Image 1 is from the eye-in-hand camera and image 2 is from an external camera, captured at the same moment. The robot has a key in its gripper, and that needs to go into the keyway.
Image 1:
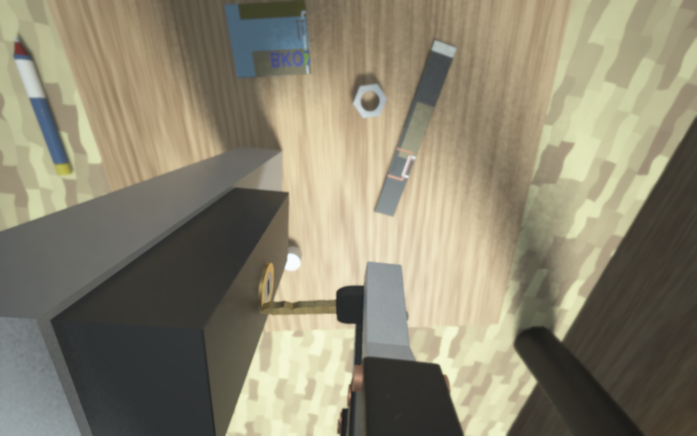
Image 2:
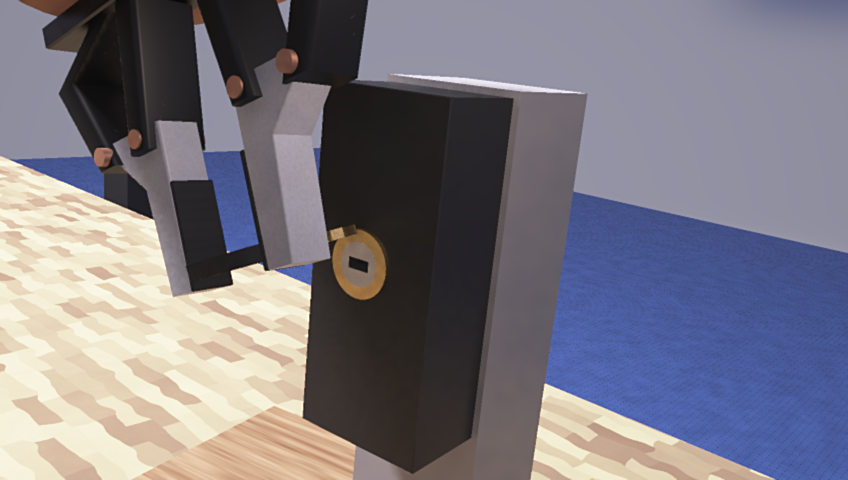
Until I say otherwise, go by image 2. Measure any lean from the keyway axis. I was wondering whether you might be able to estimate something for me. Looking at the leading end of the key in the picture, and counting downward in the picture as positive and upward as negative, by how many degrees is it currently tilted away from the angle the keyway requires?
-3°
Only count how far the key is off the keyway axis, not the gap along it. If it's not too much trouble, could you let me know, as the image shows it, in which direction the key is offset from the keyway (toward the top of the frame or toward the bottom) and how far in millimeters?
Toward the top of the frame, 9.2 mm
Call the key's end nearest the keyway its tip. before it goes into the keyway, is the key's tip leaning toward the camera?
no
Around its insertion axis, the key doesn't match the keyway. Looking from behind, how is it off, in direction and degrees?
Counter-clockwise by 25°
